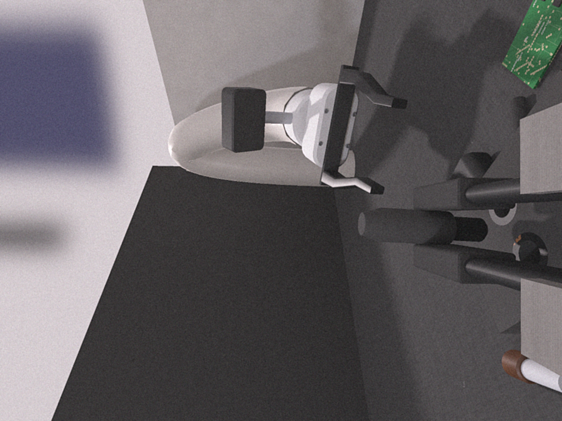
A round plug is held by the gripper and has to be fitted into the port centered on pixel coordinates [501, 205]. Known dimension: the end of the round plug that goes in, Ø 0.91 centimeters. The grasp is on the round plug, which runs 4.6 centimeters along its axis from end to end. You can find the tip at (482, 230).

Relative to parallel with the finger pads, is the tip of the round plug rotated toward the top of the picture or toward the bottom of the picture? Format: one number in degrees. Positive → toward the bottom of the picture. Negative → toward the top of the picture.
3
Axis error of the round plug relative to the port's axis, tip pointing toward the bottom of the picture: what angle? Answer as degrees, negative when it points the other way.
2
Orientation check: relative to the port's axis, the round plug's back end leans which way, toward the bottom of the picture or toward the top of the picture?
Up
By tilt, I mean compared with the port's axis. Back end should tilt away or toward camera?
away
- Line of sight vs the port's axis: 55 degrees
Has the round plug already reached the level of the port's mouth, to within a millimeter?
No
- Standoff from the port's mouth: 8 mm
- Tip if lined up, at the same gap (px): (481, 205)
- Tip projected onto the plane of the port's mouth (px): (502, 230)
